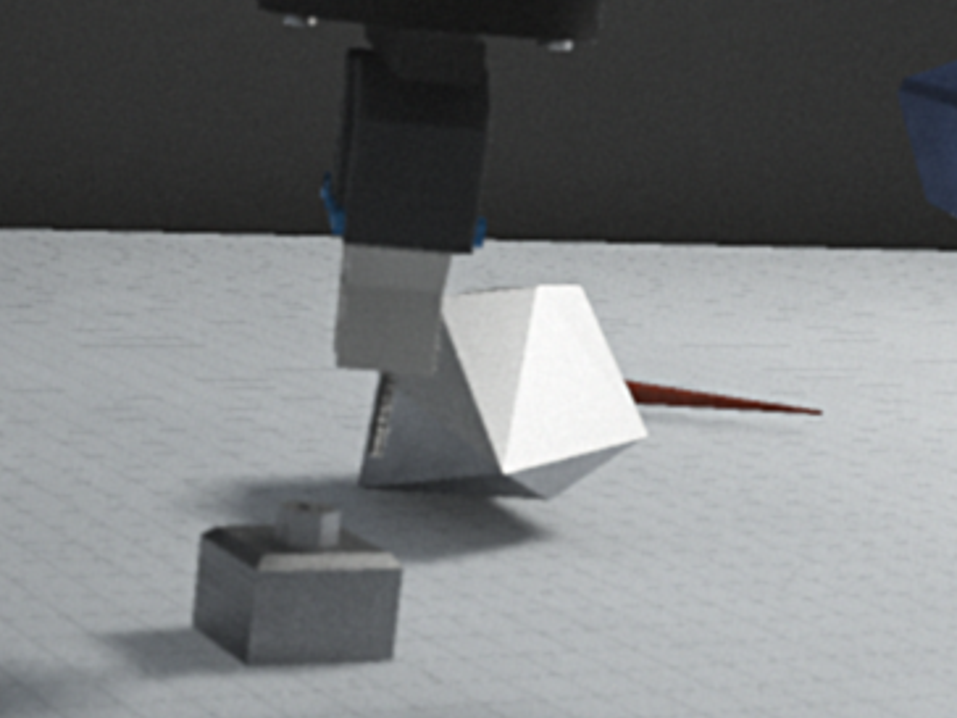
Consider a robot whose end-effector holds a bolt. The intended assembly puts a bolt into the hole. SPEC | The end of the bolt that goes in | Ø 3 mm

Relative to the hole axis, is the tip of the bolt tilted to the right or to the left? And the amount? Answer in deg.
left, 4°
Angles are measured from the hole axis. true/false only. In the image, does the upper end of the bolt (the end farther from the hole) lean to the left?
false
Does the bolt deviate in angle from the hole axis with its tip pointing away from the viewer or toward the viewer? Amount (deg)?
Unclear from this view: somewhere between 7° toward and 26° away. I'd look again from closer, or from another side.
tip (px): [374, 453]
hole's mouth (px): [309, 507]
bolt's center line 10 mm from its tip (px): [385, 395]
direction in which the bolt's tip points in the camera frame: [-0.14, 0.90, 0.41]
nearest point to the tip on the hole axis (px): [315, 448]
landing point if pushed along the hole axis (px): [367, 512]
